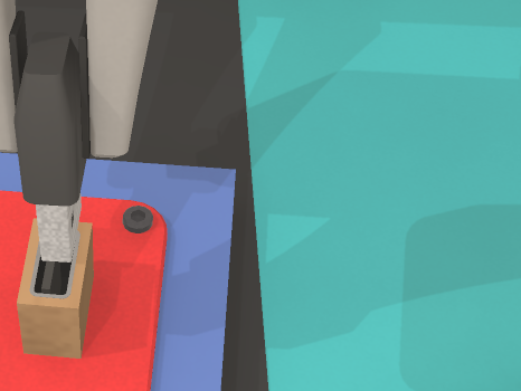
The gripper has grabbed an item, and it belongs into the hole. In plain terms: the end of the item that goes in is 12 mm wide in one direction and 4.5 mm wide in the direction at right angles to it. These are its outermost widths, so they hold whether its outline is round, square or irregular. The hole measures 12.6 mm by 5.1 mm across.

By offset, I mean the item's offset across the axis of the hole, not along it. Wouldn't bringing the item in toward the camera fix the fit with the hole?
No
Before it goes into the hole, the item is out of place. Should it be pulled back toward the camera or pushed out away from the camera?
Pushed out
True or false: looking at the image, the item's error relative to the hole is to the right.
True
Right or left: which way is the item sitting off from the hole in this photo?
right
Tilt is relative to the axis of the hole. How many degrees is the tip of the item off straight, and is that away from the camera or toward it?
5°, toward the camera
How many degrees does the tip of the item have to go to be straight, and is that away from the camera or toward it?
5°, away from the camera
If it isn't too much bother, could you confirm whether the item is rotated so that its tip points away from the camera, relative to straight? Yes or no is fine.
No
